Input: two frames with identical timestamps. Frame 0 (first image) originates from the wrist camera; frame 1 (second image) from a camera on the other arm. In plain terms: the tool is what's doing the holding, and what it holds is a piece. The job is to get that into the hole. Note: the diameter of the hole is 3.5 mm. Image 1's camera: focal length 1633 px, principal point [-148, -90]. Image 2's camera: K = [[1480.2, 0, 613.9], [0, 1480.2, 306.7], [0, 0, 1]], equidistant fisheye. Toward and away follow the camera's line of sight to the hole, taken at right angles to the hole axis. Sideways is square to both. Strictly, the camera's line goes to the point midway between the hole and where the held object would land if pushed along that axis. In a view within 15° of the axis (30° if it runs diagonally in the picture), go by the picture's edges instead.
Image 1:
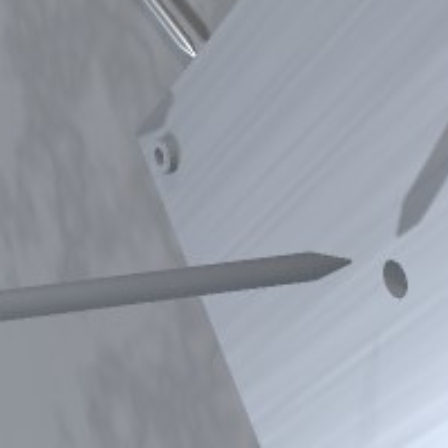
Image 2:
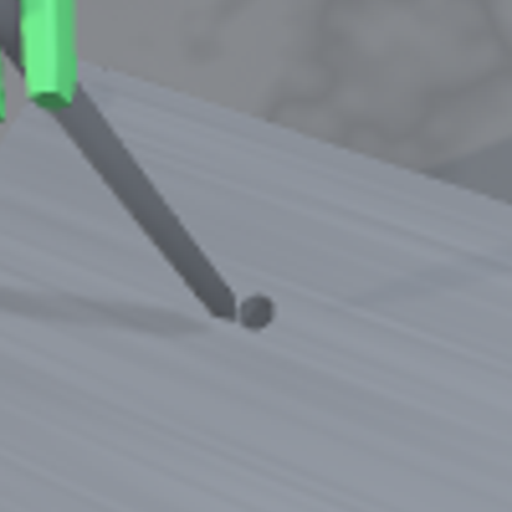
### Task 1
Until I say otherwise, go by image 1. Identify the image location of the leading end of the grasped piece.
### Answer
[350, 261]

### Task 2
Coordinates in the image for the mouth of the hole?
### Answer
[395, 279]

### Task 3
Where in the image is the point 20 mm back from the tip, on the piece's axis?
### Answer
[151, 286]

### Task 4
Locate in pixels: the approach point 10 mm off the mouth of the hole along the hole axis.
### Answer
[302, 299]

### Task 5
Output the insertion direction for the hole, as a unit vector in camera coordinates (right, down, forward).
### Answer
[0.94, -0.12, 0.32]

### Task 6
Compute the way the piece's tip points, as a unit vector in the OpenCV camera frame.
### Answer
[0.97, -0.06, 0.24]

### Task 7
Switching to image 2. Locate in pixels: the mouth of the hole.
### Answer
[256, 312]

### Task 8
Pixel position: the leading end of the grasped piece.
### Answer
[234, 319]

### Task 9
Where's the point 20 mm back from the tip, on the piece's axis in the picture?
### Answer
[162, 227]

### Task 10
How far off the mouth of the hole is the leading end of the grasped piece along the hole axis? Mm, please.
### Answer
3.5 mm

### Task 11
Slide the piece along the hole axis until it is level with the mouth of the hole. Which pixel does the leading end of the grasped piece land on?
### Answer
[244, 336]

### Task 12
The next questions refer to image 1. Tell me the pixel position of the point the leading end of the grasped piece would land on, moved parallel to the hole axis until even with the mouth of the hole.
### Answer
[382, 254]

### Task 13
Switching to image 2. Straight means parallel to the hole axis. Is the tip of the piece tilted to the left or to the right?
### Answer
The tip is tilted to the right.

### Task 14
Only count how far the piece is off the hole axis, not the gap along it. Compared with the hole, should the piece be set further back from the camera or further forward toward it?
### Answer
Further back

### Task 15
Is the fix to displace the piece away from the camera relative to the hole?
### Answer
Yes

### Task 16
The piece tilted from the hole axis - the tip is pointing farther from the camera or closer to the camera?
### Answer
farther

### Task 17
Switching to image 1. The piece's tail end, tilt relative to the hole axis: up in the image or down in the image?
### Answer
up

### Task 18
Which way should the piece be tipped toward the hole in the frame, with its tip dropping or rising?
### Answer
rising
